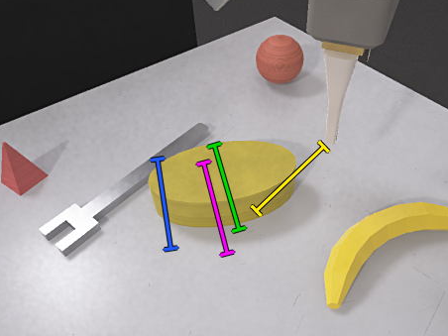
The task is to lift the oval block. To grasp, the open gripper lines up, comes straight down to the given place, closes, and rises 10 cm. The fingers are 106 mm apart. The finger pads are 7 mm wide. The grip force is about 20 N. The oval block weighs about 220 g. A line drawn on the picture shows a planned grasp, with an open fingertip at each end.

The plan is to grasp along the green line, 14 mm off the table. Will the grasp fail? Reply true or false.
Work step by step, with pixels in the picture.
Open fingertips: (214, 145) and (239, 229)
Way in: clear.
The fingers overlap it by 20 mm from their tips.
Width at the pads: 70 mm
Once gripped, the pads press on it head-on.
Weight: about 220 g
Center of mass: (224, 182), 1 mm horizontally from the middle of where it's gripped
The pads can hold that.
Answer: false
